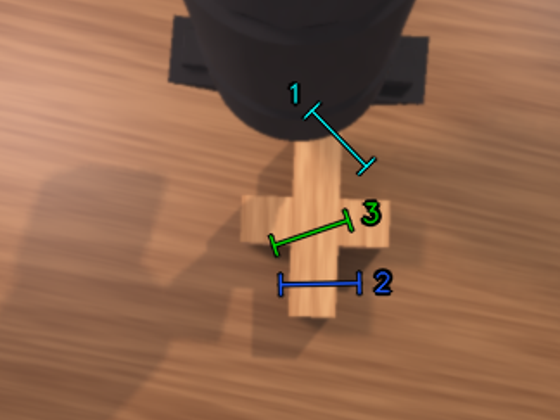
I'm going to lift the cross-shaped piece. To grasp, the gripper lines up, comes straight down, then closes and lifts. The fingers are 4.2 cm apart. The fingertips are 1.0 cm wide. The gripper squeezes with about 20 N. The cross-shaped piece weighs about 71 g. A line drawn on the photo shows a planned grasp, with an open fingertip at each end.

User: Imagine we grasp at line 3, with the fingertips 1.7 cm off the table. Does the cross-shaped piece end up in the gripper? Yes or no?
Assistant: No
